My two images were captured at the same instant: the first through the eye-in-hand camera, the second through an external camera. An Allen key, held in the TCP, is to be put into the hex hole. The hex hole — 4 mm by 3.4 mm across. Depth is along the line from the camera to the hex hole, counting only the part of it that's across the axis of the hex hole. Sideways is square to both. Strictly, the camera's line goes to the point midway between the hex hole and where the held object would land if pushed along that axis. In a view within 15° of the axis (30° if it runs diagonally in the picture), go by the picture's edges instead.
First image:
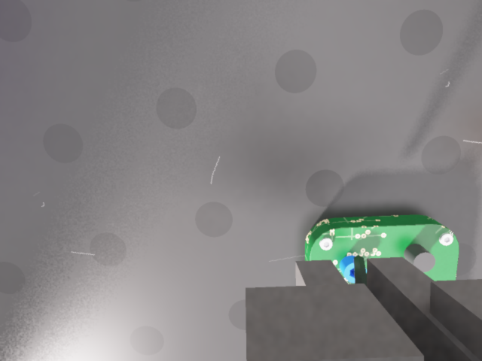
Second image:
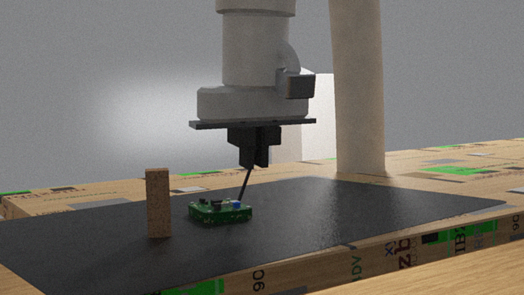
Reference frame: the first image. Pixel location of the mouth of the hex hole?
[355, 272]
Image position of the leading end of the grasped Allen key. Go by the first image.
[358, 260]
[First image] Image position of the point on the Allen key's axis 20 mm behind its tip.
[360, 277]
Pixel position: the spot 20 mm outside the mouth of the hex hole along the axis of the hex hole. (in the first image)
[378, 308]
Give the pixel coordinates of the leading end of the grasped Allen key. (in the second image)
[238, 200]
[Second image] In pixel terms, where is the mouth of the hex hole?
[236, 202]
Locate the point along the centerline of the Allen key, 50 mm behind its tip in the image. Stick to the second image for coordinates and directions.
[255, 154]
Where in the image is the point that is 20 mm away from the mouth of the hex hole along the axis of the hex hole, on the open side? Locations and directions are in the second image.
[236, 182]
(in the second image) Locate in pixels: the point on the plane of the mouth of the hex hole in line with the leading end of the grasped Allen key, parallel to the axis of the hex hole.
[239, 203]
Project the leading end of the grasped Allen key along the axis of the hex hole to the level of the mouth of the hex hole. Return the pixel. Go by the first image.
[356, 256]
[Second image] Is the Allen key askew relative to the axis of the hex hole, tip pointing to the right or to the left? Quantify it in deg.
Left, 21°
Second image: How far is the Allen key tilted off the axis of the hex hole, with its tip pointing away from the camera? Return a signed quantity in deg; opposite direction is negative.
7
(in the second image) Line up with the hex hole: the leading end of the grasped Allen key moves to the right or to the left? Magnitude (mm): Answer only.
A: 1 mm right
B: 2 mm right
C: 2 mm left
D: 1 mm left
C
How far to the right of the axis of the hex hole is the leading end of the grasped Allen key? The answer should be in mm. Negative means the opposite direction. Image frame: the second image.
2
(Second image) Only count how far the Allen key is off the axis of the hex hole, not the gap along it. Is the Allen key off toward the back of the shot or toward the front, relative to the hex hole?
Toward the front
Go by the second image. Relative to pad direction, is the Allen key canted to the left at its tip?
Yes
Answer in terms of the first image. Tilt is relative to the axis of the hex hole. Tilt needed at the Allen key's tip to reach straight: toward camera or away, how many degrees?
Toward, 21°
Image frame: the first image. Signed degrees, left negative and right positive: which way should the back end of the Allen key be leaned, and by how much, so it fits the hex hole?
+7°
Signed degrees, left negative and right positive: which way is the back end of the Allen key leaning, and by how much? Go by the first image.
-7°
